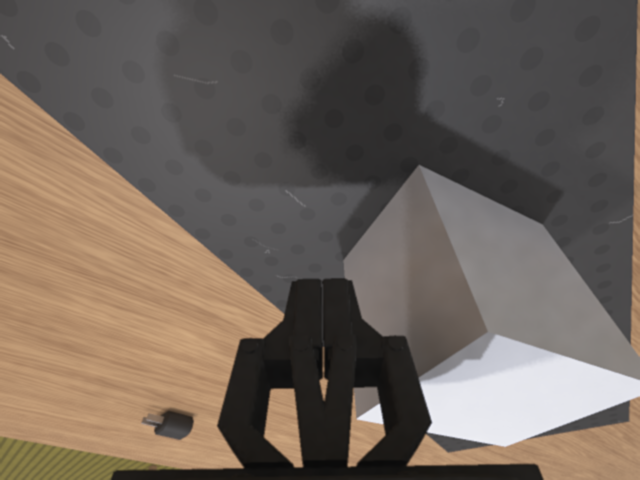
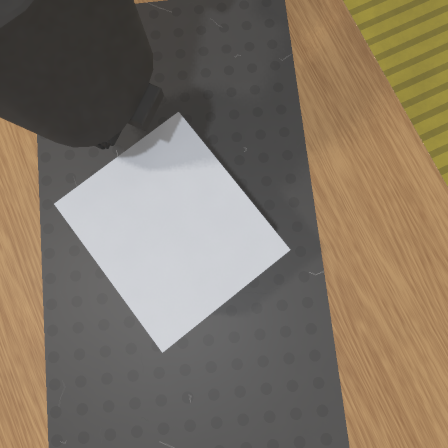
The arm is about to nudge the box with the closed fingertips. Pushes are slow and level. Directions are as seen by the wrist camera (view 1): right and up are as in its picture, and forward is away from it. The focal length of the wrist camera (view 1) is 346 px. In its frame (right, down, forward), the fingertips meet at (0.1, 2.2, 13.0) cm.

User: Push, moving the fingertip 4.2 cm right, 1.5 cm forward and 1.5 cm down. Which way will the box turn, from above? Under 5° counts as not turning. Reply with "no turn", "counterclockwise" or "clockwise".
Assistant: no turn

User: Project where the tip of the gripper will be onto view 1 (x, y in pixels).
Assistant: (421, 327)

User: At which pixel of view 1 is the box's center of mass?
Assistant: (462, 308)

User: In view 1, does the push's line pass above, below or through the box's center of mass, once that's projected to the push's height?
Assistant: Through it

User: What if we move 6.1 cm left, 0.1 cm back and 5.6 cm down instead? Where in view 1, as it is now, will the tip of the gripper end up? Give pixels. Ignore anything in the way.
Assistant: (158, 448)

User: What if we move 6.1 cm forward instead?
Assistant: (321, 279)

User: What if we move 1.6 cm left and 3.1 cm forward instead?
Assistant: (287, 286)

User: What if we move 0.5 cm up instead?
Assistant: (322, 283)
